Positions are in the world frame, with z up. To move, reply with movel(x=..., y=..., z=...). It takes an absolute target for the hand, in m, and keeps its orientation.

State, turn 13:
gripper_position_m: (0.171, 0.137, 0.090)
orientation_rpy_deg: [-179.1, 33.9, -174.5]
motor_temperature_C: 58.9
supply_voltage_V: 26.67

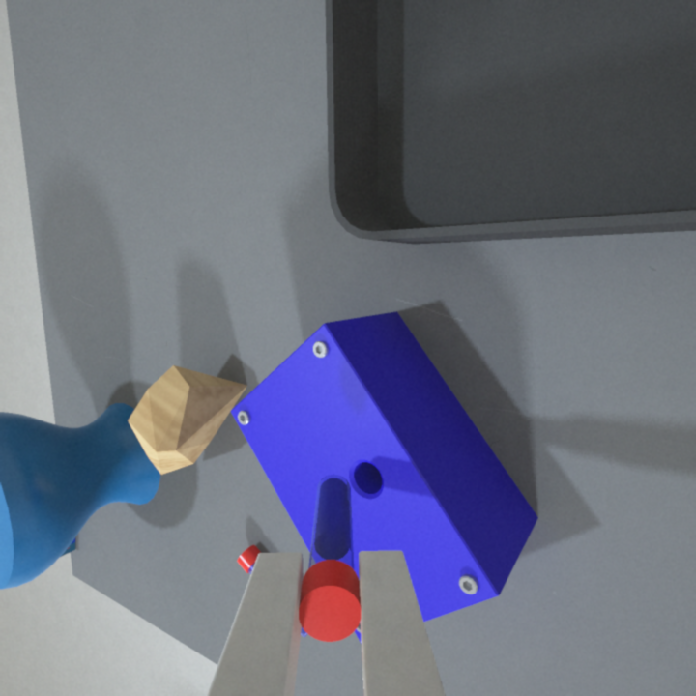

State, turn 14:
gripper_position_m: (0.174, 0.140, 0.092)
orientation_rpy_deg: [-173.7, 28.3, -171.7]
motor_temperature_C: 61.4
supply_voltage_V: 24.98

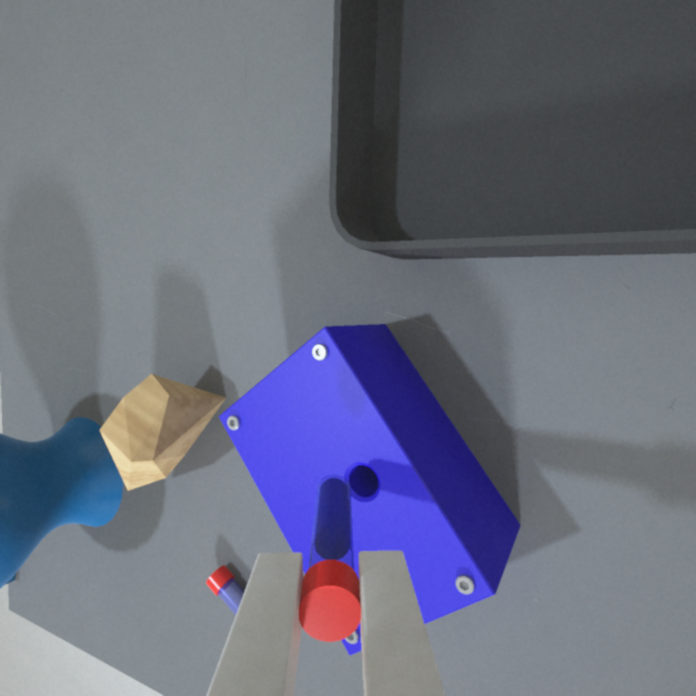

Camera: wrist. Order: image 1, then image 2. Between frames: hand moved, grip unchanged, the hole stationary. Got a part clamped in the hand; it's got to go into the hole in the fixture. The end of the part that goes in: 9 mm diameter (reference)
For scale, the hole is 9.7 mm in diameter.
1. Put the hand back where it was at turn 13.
movel(x=0.171, y=0.137, z=0.090)

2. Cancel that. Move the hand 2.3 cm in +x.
movel(x=0.197, y=0.140, z=0.092)
